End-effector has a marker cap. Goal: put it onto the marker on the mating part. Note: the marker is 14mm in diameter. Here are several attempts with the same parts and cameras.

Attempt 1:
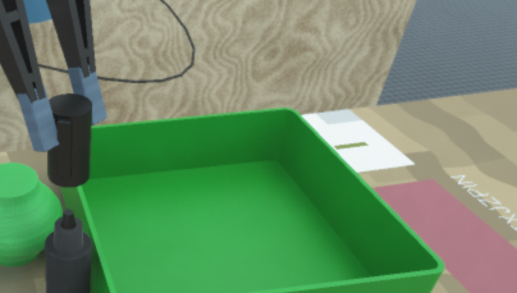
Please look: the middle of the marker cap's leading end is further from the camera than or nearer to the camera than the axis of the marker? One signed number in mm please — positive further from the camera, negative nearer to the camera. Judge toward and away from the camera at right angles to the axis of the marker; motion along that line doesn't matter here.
0.0
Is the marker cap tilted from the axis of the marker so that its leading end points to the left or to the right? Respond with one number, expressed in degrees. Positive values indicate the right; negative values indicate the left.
0
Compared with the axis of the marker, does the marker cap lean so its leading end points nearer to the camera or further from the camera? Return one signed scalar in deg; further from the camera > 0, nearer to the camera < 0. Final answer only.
0
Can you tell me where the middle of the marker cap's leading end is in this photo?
(68, 175)

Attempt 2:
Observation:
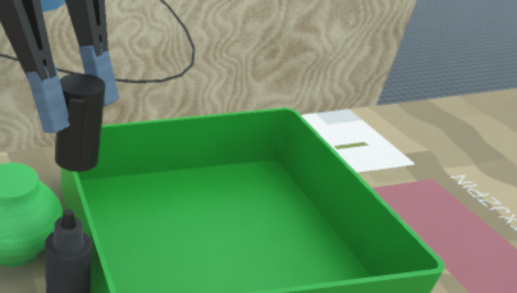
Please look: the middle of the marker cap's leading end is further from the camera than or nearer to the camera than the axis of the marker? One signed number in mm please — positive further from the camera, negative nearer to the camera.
-2.8
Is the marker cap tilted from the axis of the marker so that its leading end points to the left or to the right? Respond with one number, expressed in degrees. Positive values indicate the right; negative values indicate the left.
-2
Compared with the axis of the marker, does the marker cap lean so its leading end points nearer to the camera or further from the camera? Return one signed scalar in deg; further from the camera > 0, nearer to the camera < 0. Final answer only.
-1
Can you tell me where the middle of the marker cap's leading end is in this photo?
(76, 159)

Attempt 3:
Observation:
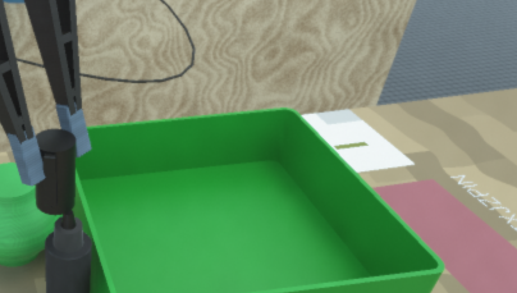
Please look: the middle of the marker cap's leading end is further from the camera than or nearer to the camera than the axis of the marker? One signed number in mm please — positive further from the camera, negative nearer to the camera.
6.3
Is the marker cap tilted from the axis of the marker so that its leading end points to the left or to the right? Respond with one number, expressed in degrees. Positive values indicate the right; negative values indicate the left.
0
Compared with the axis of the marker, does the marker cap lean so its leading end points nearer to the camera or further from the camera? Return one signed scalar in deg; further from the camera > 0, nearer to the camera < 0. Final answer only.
0
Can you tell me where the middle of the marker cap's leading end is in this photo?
(55, 203)

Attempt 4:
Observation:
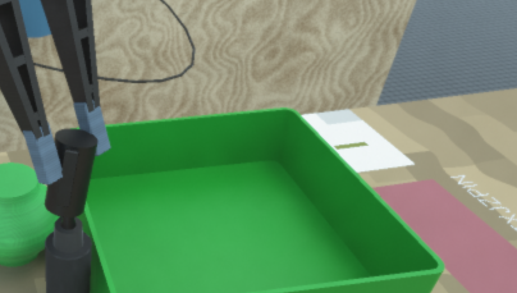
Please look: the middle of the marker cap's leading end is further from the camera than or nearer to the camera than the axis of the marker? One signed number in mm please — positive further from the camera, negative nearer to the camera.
0.1
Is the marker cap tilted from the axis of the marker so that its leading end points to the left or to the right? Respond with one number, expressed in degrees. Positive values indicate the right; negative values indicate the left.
-8
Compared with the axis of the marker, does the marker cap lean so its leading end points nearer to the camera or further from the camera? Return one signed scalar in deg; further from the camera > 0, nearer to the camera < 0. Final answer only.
-7
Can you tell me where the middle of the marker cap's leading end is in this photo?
(64, 206)

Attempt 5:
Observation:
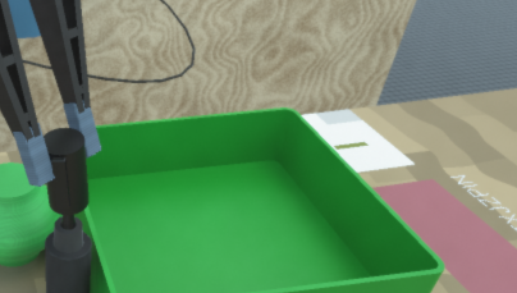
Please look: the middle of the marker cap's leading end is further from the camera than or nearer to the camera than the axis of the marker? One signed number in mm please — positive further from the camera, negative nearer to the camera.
1.9
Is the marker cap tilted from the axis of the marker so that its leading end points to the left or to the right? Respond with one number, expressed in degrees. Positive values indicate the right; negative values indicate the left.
5
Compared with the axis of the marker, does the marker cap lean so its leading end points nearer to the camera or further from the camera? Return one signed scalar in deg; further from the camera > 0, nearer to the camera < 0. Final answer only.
5
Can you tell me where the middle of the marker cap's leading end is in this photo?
(68, 201)

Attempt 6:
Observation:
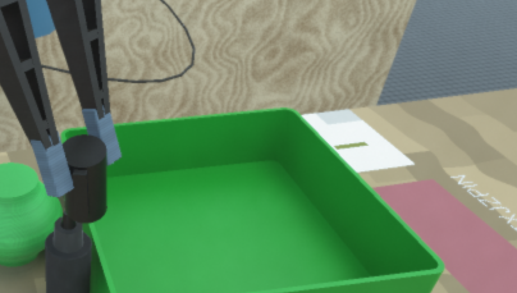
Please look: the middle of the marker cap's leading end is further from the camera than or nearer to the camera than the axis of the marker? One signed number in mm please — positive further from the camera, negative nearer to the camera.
-7.1
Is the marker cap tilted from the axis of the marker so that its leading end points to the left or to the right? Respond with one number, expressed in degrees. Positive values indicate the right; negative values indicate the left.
3
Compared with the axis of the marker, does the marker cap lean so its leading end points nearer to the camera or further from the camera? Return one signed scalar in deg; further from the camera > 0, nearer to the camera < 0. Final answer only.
11
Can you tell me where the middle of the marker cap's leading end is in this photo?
(86, 207)

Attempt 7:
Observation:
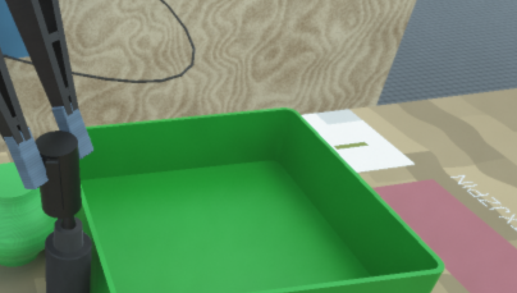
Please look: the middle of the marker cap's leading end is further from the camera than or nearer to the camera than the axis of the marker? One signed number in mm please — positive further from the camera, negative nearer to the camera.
1.2
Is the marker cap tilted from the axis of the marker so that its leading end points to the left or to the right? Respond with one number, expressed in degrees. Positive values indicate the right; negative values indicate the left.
4
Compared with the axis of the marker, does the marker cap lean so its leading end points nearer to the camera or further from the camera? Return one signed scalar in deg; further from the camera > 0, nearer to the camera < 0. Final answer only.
3
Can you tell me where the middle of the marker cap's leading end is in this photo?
(61, 205)

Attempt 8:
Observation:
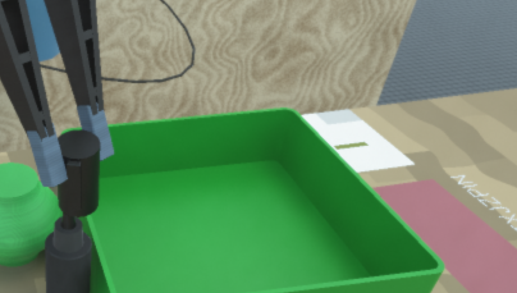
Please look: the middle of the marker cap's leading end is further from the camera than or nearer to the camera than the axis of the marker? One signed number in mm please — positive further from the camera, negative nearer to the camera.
0.6
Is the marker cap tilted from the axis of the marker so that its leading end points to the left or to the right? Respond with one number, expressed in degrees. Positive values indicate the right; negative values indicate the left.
1
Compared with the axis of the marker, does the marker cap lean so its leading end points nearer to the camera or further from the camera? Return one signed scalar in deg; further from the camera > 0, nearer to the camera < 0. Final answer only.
7
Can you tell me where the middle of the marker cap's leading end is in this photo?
(78, 202)
